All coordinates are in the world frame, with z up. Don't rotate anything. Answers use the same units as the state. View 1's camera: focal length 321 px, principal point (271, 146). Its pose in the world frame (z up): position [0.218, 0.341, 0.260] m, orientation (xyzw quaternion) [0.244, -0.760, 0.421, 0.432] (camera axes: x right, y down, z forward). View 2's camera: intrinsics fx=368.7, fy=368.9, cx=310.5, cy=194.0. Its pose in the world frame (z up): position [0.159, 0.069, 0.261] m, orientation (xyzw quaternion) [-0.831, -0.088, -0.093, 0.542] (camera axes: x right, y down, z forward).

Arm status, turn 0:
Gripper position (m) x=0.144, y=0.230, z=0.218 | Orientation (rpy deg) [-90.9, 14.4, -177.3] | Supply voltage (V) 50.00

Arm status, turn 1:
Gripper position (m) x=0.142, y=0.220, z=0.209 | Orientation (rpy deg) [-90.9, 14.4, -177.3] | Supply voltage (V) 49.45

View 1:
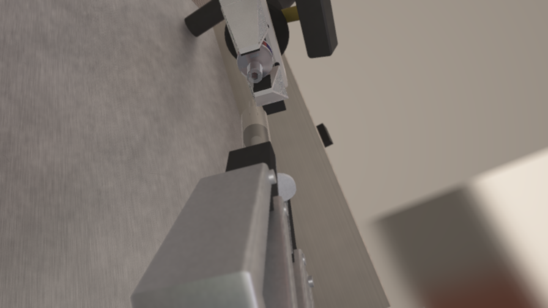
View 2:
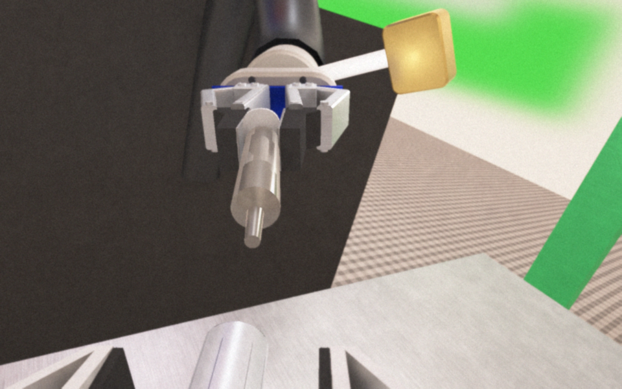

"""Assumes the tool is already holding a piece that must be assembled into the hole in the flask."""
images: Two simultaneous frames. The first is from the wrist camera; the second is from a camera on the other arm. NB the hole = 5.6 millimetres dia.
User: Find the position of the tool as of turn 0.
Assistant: x=0.144, y=0.230, z=0.218
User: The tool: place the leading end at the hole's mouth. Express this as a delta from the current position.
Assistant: x=0.004, y=-0.036, z=0.002
